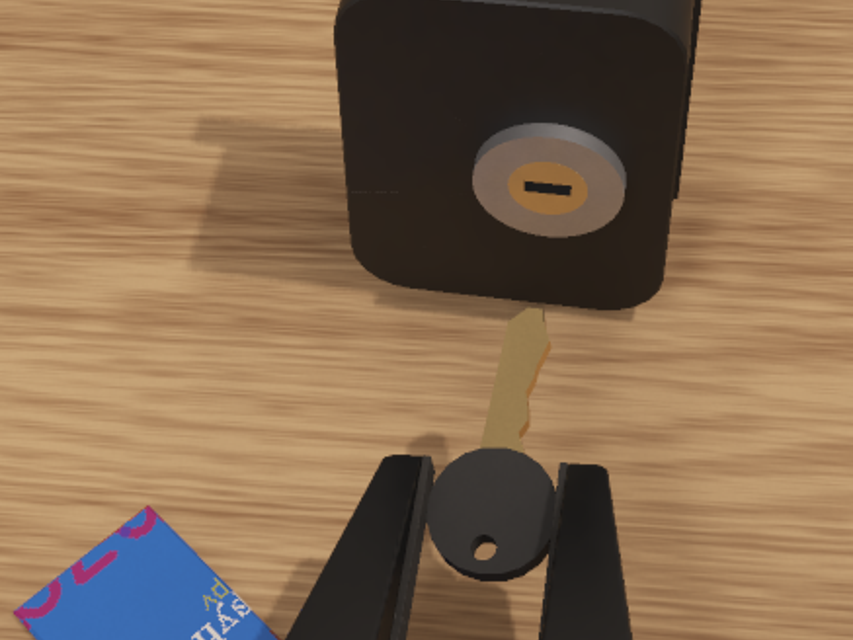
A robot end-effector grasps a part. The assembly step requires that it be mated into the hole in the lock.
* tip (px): (536, 311)
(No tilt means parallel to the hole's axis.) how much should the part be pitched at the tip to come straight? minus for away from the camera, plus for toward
-12°
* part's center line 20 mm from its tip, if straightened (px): (522, 413)
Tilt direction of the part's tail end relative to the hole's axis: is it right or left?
left
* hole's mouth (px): (547, 188)
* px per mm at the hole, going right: 5.7
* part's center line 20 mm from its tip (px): (512, 423)
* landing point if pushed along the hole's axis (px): (553, 190)
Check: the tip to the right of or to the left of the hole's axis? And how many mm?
right, 1.0 mm
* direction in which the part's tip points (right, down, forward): [0.24, -0.83, 0.51]
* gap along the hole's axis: 26.7 mm
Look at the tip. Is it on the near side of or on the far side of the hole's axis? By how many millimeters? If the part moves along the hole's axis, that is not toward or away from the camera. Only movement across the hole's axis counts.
far side, 0.3 mm
